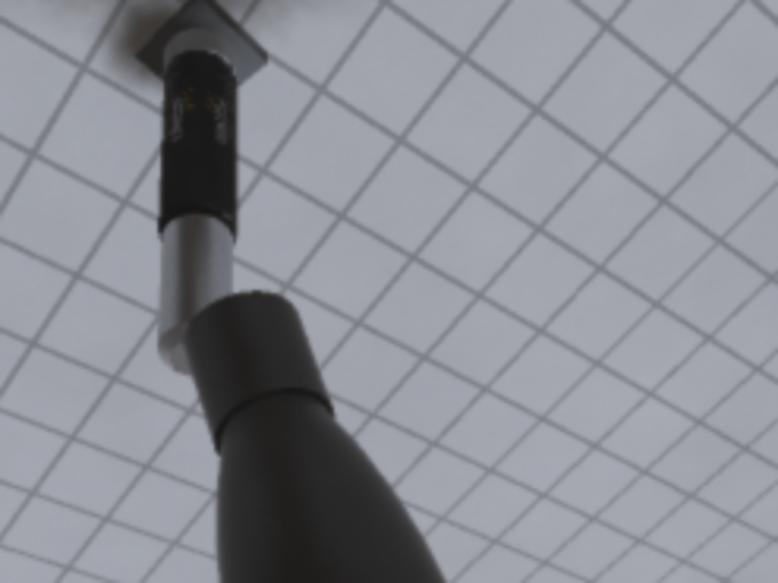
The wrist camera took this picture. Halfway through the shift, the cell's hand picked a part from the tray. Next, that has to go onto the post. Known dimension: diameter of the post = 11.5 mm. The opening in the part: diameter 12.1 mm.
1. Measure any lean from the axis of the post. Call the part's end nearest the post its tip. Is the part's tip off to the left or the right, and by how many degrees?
The left, 15°
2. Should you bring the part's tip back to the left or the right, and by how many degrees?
The right, 15°
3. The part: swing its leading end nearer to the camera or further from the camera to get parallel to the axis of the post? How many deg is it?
2° further
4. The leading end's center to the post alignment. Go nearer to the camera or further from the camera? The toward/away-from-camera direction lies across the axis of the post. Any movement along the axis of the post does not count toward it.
further
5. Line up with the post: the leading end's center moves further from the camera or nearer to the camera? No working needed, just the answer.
further
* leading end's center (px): (241, 333)
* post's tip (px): (195, 359)
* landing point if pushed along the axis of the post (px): (241, 269)
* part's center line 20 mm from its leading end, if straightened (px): (242, 448)
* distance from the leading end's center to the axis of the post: 19.2 mm
